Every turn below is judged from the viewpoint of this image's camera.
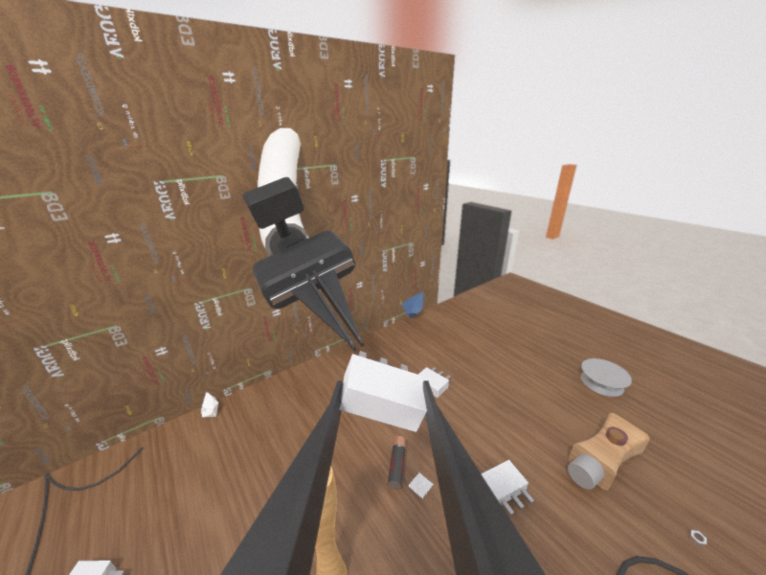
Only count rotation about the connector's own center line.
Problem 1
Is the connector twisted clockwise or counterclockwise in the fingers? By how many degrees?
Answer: clockwise, 20.3°
